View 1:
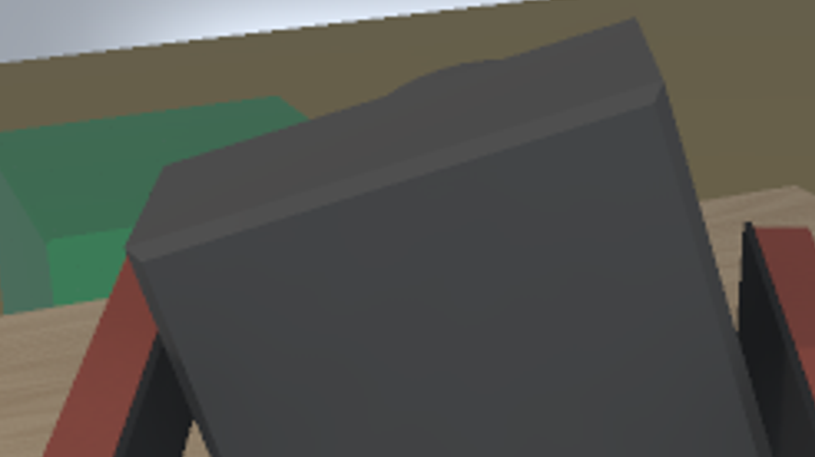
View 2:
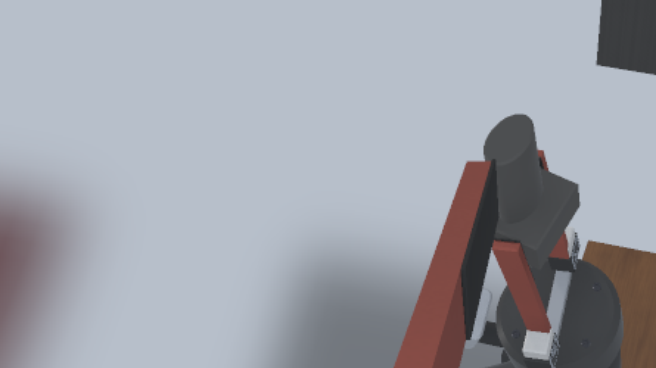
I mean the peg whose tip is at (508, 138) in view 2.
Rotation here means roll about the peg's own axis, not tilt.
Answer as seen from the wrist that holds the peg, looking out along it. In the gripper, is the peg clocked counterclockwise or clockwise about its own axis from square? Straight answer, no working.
Counterclockwise
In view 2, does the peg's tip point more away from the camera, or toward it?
Toward
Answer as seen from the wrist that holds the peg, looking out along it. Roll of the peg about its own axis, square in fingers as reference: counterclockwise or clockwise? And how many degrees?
Counterclockwise, 17.7°
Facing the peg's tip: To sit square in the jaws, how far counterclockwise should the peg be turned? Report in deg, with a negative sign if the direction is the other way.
17.7
